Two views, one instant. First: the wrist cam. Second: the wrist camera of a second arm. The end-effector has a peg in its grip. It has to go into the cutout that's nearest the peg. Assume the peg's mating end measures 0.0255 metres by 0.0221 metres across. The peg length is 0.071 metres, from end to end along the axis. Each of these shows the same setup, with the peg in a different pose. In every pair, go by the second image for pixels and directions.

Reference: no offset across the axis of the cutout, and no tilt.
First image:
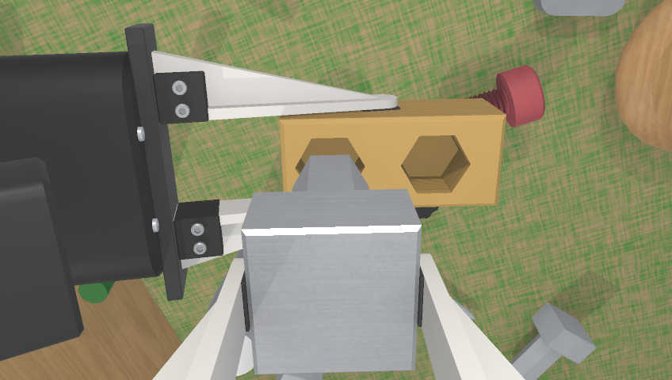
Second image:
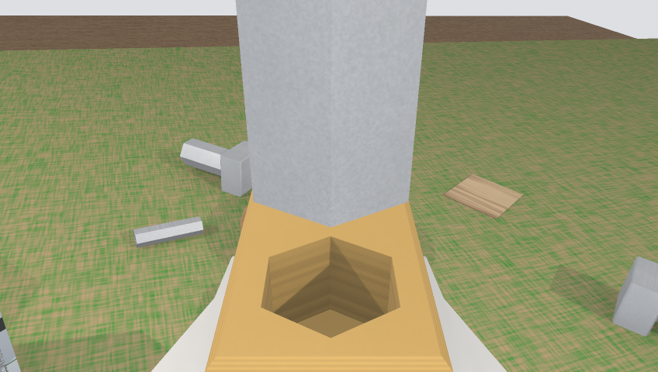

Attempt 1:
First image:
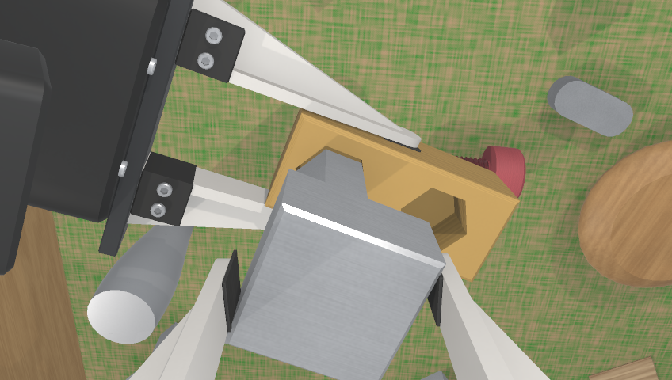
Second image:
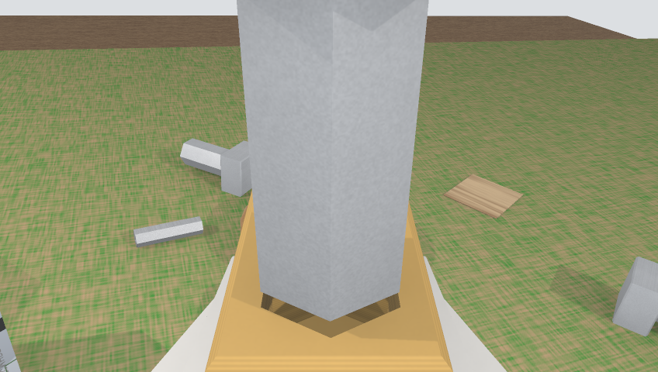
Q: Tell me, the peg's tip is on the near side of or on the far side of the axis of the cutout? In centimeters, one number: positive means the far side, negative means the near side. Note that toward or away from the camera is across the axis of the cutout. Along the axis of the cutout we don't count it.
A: 0.0
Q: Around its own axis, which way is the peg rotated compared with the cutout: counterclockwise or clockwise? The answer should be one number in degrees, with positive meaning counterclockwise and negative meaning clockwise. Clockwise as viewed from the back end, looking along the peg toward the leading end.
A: 0.0
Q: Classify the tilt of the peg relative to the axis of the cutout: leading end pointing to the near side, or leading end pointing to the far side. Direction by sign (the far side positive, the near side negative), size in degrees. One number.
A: 0.2
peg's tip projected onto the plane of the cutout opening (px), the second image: x=329, y=281
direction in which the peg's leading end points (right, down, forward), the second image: [-0.01, 0.86, 0.50]
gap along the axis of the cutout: 0.3 cm
